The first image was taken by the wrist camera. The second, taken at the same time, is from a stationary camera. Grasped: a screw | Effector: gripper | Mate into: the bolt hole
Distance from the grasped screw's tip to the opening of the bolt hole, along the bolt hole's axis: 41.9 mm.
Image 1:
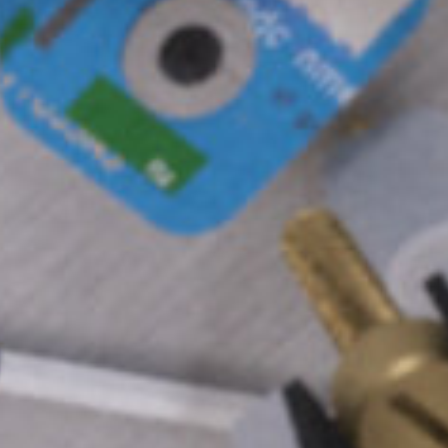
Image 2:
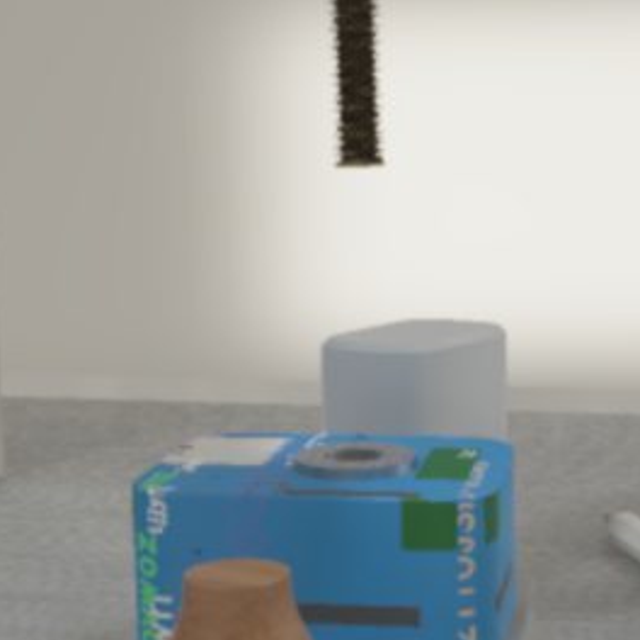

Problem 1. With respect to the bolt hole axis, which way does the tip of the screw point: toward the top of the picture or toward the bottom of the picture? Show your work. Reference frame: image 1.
Tip at [311, 237]
30 mm back along its center line: [399, 378]
If it were straight, that would be at [402, 385]
The difference has a component of 7.3 px toward the top of the picture
At about 8.17 px/mm, that's 7.3 / 8.17 = 0.9 mm
Its back end leans asin(0.9 / 30) = 2° that way, so its tip points toward the bottom of the picture
=> Down

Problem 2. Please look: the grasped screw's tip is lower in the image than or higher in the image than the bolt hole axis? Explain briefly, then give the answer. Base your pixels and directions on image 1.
Tip at [311, 237], bolt hole at [190, 55]
Gap along the axis ≈ 41.9 mm
Pushed straight in, it lands at [214, 80]
Its miss has a component of 26.8 px toward the bottom of the picture
Scale that way ≈ 6.83 px/mm
Offset = 26.8 / 6.83 = 3.9 mm
=> Lower

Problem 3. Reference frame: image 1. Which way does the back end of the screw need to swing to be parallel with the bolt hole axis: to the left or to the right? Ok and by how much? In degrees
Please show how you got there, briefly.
Tip at [311, 237]
30 mm back along its center line: [399, 378]
If it were straight, that would be at [402, 385]
The difference has a component of 3.6 px to the left
At about 9.36 px/mm, that's 3.6 / 9.36 = 0.4 mm
Its back end leans asin(0.4 / 30) = 1° that way, so its tip points to the right
=> 1° right

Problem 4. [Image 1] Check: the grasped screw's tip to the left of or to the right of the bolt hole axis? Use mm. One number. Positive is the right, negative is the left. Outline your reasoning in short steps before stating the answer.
Tip at [311, 237], bolt hole at [190, 55]
Gap along the axis ≈ 41.9 mm
Pushed straight in, it lands at [214, 80]
Its miss has a component of 24.4 px to the right
Scale that way ≈ 7.32 px/mm
Offset = 24.4 / 7.32 = 3.3 mm
=> 3.3
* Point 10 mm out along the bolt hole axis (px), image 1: [211, 88]
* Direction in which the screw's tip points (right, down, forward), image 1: [-0.18, -0.38, 0.91]
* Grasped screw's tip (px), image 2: [359, 166]
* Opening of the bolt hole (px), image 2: [354, 455]
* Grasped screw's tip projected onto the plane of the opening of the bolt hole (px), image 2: [364, 447]
